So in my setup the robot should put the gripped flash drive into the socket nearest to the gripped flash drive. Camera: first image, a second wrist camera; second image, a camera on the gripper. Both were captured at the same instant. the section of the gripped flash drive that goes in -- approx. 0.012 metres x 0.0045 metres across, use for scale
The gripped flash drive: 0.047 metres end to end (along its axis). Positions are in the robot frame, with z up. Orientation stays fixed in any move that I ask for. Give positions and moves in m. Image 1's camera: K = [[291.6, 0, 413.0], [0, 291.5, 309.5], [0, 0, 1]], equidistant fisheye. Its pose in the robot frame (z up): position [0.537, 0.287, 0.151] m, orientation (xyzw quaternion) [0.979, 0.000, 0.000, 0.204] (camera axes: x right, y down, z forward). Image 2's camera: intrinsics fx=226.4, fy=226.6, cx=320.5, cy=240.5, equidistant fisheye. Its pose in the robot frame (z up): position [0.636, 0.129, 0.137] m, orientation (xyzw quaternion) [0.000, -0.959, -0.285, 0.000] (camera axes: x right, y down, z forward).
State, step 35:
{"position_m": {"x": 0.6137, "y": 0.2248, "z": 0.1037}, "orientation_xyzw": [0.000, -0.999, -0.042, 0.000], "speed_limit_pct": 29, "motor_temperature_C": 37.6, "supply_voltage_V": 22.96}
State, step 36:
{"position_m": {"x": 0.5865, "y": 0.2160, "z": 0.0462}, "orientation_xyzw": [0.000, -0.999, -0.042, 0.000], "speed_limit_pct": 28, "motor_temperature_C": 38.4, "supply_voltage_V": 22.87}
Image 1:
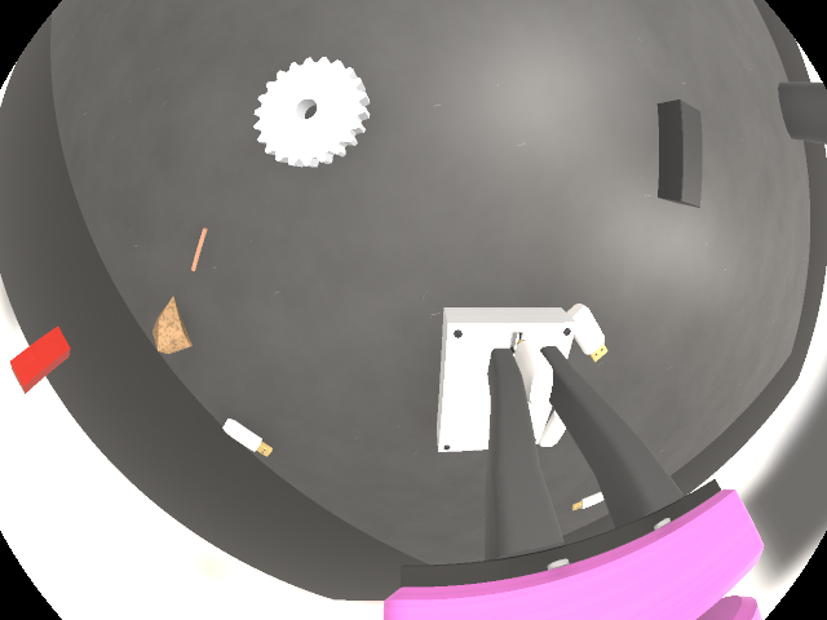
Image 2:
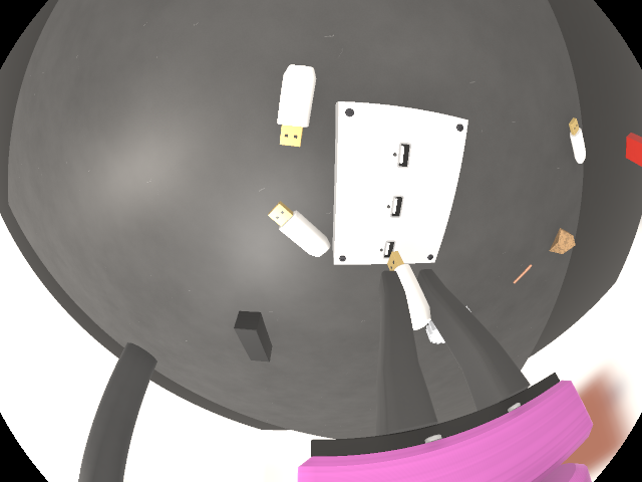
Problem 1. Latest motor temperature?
38.4 C
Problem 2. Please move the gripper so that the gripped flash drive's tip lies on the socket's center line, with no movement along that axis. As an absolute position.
{"x": 0.5866, "y": 0.2159, "z": 0.0462}
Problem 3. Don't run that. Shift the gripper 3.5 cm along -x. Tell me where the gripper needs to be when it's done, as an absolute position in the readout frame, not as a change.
{"x": 0.5515, "y": 0.2160, "z": 0.0462}
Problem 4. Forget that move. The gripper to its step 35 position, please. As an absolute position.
{"x": 0.6137, "y": 0.2248, "z": 0.1037}
